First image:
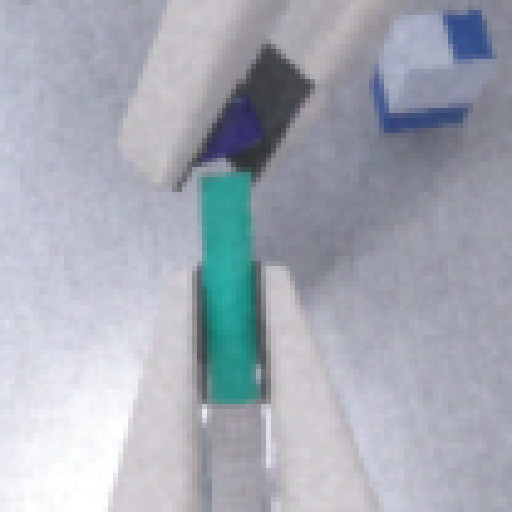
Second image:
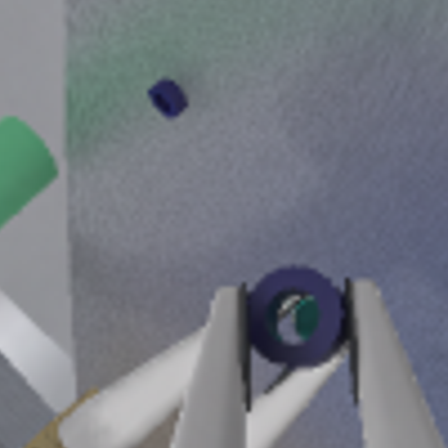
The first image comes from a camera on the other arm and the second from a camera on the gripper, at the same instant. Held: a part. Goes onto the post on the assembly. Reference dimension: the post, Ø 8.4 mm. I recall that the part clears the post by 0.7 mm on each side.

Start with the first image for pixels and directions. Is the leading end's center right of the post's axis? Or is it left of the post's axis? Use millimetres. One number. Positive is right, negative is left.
-1.8

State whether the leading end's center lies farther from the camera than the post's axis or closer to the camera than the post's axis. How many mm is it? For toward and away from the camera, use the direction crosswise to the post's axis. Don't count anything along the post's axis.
closer, 1.6 mm

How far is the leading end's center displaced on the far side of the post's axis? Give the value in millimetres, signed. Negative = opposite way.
-1.6

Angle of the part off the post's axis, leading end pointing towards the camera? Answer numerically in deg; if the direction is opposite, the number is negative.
-6

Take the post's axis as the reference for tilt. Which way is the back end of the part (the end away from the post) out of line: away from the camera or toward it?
Toward it
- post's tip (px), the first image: (224, 174)
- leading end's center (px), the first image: (212, 155)
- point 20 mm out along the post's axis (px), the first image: (219, 48)
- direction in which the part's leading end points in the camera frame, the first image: [0.35, 0.90, 0.25]
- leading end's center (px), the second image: (303, 321)
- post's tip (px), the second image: (316, 321)
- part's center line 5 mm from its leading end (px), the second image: (295, 317)
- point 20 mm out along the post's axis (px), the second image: (319, 326)
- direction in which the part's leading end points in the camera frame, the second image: [0.19, 0.15, 0.97]
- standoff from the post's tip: 3.0 mm
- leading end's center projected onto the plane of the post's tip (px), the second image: (303, 320)
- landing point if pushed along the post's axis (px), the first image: (213, 175)

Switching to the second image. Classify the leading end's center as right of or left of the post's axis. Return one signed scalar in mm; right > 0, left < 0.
-2.4
